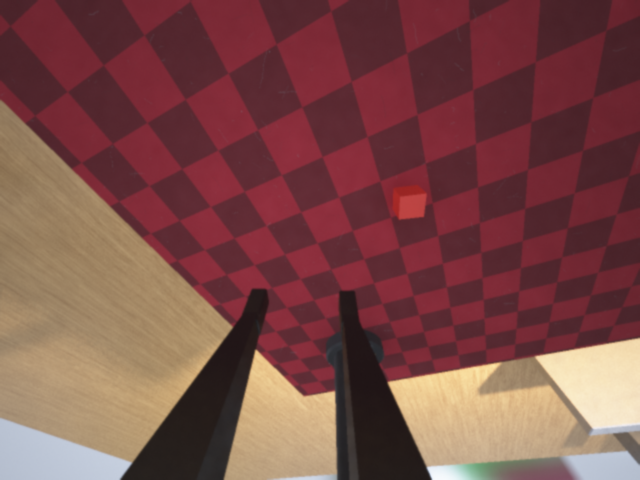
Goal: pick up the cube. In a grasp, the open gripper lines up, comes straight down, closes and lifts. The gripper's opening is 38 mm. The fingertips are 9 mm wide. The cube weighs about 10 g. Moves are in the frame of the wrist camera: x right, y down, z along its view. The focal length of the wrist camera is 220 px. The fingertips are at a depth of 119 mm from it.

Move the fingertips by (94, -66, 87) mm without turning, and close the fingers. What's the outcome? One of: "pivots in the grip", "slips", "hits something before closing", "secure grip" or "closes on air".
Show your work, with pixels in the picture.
Open fingertips: (390, 201) and (431, 202)
Their height above the table: 13 mm
Way in: clear.
The fingers overlap it by 10 mm from their tips.
Width at the pads: 23 mm
Once gripped, the pads press on it about 5° from head-on.
Weight: about 10 g
Center of mass: (408, 201), 0 mm horizontally from the middle of where it's gripped
The pads can hold that.
Answer: secure grip

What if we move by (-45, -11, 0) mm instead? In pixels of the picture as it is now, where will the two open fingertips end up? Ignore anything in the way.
(185, 276) and (255, 277)

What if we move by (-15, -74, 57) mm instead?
(266, 185) and (314, 186)
